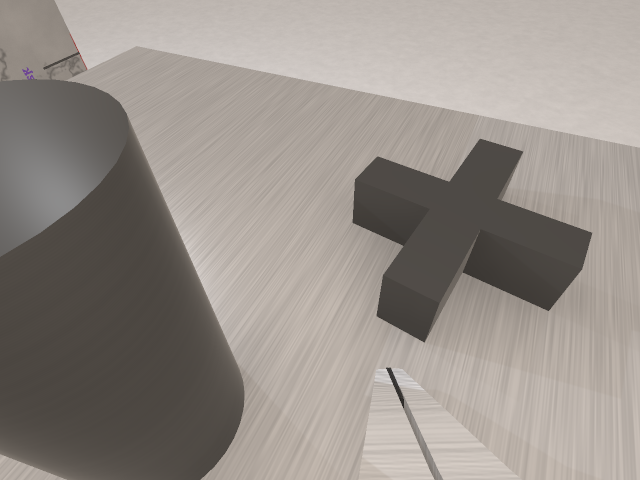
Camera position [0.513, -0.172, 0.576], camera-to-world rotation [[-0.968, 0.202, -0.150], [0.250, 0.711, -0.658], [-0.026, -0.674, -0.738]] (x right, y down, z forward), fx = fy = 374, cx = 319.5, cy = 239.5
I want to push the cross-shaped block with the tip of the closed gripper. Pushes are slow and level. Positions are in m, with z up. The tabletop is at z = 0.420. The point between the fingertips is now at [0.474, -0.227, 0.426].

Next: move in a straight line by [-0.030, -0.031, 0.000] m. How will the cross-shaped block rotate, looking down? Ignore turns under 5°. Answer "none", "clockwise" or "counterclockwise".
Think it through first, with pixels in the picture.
The push goes from [388, 374] to [424, 297].
In the picture, it goes mostly up.
The center of mass is at [455, 227]. Projected to the push's height, it's at [451, 240].
The push's line passes through the center of mass.
Pushing up, through the center of mass, slides it with almost no turn.
Answer: none
